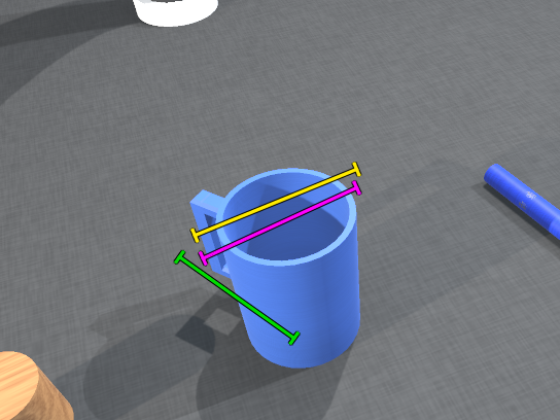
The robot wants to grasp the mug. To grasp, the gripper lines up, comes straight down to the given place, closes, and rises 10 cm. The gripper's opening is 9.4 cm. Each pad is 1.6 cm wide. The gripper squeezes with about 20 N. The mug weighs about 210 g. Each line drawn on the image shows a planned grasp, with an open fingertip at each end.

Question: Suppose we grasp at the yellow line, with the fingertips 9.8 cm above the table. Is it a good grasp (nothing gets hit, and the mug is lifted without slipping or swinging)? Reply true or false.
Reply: false
